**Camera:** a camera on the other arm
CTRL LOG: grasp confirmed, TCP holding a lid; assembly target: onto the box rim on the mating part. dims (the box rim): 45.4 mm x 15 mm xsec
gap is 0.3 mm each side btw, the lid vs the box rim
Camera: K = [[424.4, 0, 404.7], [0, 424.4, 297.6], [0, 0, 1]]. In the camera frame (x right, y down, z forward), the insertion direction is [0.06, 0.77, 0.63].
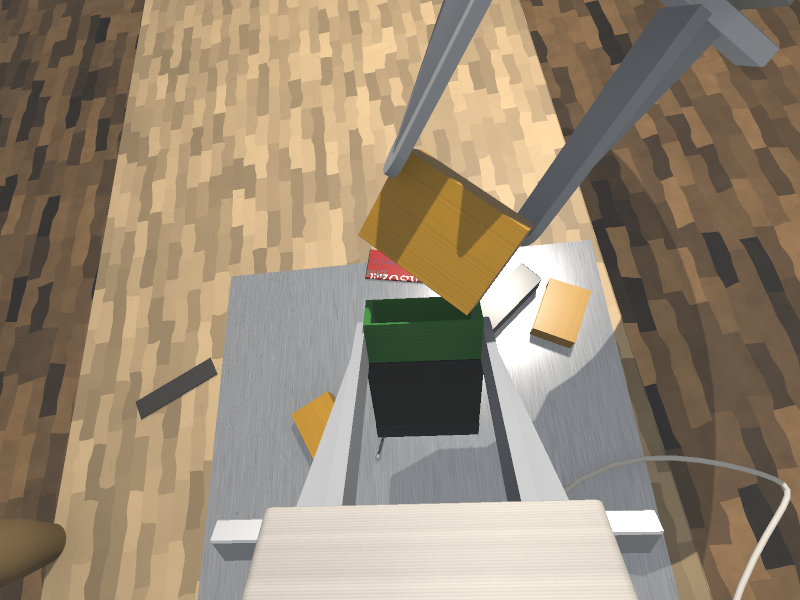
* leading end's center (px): (419, 269)
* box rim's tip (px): (422, 309)
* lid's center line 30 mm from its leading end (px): (463, 199)
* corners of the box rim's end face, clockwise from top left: (365, 299), (478, 295), (483, 320), (362, 325)
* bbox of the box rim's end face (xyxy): [362, 295, 483, 325]
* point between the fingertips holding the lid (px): (455, 209)
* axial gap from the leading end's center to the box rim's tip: 17 mm
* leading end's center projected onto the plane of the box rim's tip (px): (421, 305)
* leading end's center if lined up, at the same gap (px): (420, 274)
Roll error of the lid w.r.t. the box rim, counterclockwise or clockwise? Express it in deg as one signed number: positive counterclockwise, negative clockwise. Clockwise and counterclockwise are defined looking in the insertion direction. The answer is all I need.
-29
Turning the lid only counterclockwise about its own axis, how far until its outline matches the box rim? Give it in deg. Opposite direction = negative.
29
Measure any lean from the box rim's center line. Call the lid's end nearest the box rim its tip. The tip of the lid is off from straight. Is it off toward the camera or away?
toward
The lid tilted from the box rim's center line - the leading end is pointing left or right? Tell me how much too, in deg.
left, 32 deg
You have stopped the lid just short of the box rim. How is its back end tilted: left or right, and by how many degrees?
Right, 32°
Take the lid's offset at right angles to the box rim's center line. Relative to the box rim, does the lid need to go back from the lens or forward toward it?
Forward toward the lens, 3 mm.
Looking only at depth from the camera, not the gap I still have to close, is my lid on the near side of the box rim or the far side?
It's on the far side.
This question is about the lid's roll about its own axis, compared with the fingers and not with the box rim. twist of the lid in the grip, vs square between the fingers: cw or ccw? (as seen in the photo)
cw
